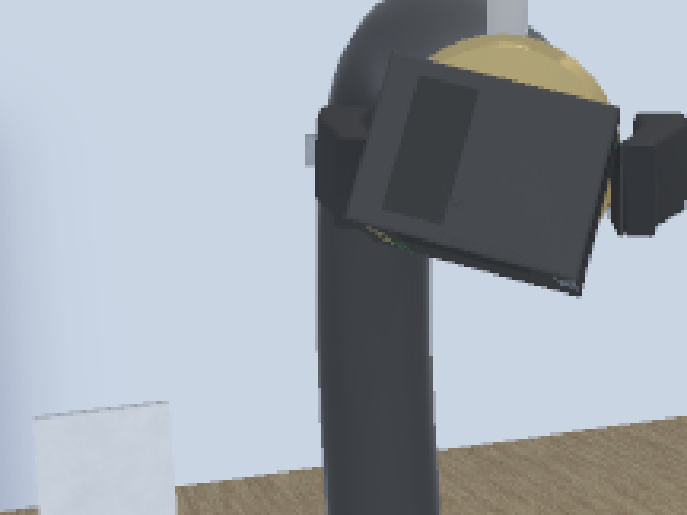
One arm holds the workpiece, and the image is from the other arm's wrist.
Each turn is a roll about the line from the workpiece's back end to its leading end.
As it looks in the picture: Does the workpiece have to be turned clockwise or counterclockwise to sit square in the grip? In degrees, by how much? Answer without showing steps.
13.5° counterclockwise
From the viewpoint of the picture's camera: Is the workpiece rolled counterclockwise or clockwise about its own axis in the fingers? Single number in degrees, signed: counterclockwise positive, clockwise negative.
-13.5
